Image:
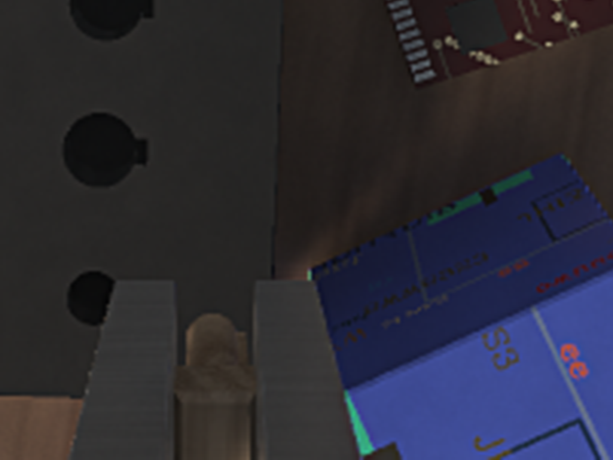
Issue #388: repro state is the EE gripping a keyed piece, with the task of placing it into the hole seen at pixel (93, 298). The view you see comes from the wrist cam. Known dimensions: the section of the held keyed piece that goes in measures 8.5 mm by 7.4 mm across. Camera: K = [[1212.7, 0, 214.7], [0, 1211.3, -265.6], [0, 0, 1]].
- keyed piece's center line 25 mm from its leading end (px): [215, 429]
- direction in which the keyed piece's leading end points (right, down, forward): [-0.02, 0.04, 1.00]
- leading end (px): [212, 339]

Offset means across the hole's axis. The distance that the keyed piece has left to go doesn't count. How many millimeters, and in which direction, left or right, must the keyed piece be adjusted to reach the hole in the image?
19 mm, left

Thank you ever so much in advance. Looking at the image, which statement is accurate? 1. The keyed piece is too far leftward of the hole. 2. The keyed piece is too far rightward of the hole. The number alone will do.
2

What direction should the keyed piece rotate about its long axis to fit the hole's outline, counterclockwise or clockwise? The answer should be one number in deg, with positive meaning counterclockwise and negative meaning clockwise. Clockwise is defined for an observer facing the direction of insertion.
-2
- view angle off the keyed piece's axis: 24°
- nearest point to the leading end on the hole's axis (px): [84, 336]
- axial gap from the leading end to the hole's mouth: 13 mm
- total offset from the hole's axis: 19 mm
